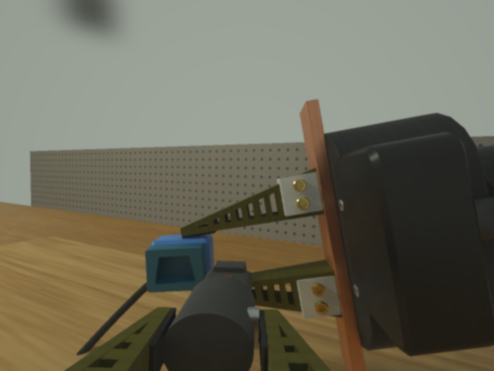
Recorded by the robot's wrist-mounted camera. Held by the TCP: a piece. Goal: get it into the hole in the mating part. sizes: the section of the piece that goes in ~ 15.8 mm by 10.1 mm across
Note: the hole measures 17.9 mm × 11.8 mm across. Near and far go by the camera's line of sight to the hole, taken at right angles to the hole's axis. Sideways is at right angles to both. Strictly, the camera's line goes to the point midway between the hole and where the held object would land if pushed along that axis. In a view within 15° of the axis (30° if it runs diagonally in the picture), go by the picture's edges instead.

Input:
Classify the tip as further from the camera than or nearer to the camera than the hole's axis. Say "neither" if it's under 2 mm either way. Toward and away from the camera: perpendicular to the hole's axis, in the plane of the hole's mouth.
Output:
nearer
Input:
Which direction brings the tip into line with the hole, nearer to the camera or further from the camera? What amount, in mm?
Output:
12 mm further
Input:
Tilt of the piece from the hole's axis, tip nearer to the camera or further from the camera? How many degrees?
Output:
1 degree nearer
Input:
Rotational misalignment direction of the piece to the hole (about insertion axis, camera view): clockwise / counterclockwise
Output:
clockwise
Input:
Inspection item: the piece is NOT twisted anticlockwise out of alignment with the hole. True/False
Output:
True
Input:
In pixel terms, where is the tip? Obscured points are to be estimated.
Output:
[231, 271]
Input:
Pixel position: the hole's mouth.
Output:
[174, 270]
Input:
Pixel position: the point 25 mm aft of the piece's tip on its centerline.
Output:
[223, 298]
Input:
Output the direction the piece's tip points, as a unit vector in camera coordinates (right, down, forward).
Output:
[0.04, -0.01, 1.00]
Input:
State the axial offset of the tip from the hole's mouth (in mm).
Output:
3
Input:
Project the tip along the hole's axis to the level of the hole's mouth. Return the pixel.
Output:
[231, 269]
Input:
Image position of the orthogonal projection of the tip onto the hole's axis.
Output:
[172, 272]
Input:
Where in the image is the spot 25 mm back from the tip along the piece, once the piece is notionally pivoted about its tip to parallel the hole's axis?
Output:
[226, 297]
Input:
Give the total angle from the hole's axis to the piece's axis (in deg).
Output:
2
